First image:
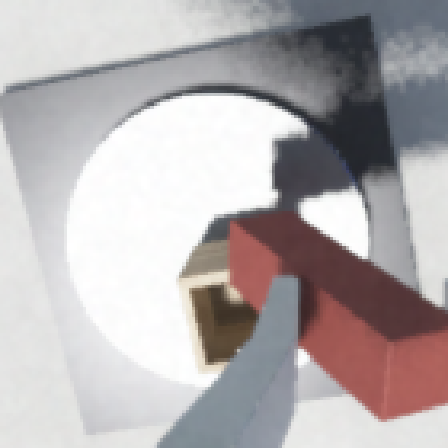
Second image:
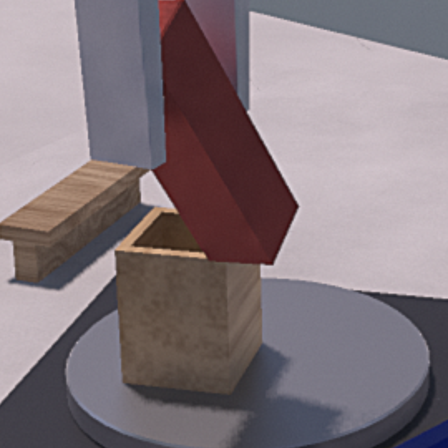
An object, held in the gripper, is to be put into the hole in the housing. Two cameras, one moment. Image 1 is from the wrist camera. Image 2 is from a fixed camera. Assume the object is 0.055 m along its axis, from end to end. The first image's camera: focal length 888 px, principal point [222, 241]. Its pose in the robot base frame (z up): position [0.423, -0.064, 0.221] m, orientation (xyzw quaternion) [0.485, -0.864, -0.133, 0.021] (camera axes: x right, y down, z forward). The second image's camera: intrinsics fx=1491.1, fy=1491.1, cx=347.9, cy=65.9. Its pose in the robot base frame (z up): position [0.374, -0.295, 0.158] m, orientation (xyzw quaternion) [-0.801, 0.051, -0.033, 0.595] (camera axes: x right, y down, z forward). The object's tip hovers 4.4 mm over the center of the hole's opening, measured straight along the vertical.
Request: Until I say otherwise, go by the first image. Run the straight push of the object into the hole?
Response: Not yet. Tilt the object's tail end 31° left, pivoting on its leading end. Twist it 12° counterclockwise, as seen from its tail end. Move the object 18.3 mm away from the camera. Then push it straight in.
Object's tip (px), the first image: [259, 246]
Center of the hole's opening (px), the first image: [237, 320]
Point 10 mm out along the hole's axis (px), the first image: [233, 336]
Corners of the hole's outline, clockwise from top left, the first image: [187, 288], [270, 273], [286, 352], [205, 365]
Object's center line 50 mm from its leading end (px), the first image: [404, 358]
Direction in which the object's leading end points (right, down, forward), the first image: [-0.42, -0.35, 0.84]
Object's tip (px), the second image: [255, 235]
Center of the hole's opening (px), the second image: [188, 232]
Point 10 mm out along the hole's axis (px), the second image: [186, 185]
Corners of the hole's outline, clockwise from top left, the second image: [161, 211], [245, 218], [218, 254], [129, 246]
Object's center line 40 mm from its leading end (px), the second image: [169, 90]
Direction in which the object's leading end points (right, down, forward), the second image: [0.33, 0.70, 0.63]
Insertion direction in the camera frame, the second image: [0.01, 0.96, 0.29]
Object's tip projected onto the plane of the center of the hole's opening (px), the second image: [255, 256]
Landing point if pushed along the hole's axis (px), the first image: [260, 241]
